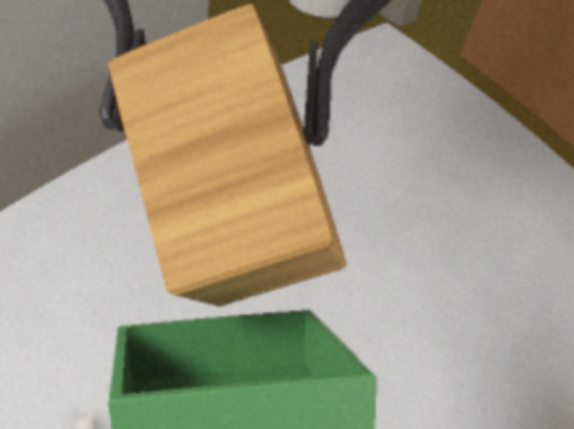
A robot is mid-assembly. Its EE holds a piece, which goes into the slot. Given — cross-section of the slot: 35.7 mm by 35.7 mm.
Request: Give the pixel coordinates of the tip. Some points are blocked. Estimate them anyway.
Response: (267, 280)
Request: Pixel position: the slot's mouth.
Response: (228, 345)
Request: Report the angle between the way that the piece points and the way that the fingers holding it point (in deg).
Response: 25°
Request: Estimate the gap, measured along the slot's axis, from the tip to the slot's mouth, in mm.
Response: 8.6 mm
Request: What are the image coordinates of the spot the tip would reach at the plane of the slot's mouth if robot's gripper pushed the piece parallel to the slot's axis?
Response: (268, 324)
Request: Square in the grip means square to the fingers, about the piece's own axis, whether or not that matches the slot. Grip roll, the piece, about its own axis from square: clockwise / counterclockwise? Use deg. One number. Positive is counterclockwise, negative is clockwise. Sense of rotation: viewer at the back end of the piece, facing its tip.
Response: -14
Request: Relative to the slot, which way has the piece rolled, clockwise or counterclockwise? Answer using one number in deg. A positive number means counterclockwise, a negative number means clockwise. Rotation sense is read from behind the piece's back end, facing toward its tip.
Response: -20
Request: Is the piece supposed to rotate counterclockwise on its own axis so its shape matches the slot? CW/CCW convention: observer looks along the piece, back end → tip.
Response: Yes
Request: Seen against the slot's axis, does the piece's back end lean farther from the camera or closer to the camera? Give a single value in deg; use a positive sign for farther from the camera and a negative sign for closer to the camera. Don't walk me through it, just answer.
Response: +23
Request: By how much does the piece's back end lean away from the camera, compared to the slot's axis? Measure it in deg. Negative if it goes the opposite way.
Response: +23
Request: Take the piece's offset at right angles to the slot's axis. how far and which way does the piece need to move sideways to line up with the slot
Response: 7.4 mm left
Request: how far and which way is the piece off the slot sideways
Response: 7.4 mm right
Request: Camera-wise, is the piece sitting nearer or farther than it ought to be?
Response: farther
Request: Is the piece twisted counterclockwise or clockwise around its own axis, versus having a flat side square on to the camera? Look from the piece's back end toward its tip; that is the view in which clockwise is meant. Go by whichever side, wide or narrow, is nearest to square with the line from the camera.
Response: Clockwise
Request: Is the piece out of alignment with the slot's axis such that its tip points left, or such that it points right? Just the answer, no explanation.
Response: Right
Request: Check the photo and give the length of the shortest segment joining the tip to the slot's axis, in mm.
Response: 13.9 mm
